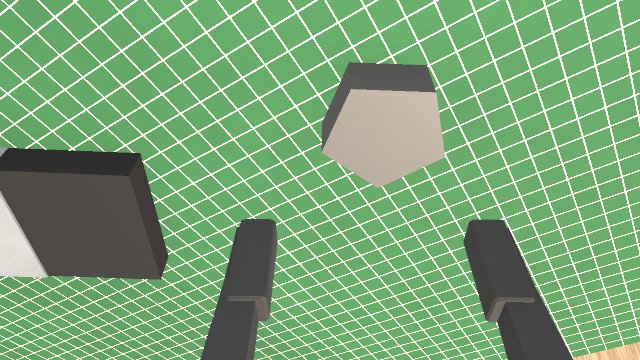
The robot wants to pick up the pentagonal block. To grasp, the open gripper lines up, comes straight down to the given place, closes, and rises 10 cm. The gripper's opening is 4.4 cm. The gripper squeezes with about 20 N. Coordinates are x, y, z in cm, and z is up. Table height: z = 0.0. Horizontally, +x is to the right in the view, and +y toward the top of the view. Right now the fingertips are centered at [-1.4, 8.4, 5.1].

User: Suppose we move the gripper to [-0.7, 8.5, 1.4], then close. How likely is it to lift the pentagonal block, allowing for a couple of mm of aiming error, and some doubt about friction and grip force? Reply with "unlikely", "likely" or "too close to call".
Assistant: too close to call
